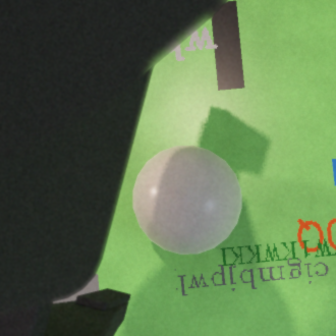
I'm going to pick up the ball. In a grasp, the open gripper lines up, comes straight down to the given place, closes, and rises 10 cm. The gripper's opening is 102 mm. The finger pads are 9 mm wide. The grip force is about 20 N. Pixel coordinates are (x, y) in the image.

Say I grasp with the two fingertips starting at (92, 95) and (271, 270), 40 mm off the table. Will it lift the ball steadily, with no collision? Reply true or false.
false
